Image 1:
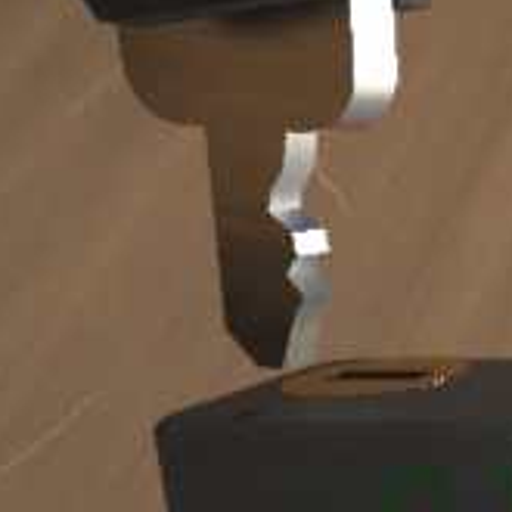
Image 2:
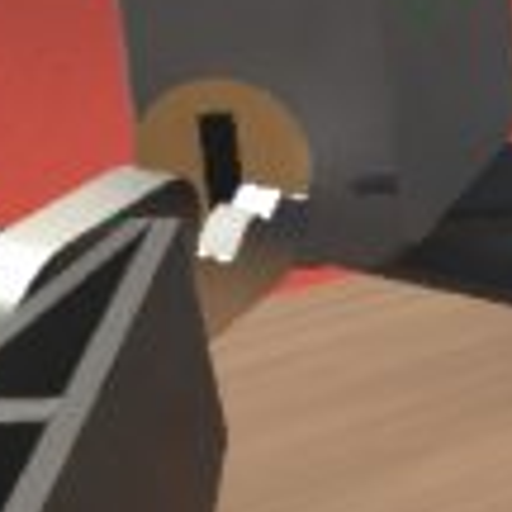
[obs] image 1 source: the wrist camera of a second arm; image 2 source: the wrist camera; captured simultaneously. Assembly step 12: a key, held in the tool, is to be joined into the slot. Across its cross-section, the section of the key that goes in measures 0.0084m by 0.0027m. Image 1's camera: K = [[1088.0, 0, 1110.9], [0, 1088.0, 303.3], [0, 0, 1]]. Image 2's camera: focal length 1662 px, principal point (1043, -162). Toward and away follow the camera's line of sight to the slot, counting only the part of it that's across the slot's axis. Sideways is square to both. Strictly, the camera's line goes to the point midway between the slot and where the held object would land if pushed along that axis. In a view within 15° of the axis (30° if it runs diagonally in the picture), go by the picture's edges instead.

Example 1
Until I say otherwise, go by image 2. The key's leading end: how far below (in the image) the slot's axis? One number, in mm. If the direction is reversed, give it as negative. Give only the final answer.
6.5
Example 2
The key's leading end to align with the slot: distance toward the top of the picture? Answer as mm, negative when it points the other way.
6.5
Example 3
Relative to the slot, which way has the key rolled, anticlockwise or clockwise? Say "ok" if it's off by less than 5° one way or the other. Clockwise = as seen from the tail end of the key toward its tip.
Clockwise
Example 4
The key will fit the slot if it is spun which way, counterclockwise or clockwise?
counterclockwise
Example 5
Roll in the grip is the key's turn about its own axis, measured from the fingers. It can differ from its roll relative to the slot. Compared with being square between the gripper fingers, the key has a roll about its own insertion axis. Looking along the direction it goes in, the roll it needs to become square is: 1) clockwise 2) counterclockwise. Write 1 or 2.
2
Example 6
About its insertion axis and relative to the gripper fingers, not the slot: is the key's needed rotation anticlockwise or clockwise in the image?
anticlockwise
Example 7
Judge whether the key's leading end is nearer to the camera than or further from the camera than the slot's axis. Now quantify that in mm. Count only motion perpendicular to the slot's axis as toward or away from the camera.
3.3 mm nearer
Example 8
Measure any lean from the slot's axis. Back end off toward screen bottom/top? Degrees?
Toward screen top, 2°
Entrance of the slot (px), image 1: (379, 375)
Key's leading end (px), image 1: (285, 364)
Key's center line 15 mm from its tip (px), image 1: (269, 187)
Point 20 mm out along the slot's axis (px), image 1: (350, 154)
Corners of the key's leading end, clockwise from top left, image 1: (257, 367), (287, 360), (312, 362), (282, 370)
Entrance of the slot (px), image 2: (222, 163)
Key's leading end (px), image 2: (293, 211)
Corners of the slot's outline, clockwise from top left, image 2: (196, 112), (234, 111), (247, 214), (209, 216)
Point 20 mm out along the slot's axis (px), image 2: (83, 266)
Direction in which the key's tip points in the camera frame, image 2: [-0.01, -0.11, 0.99]
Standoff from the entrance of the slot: 2.6 mm
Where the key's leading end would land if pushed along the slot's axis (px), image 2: (307, 199)
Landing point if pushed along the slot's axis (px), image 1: (289, 394)
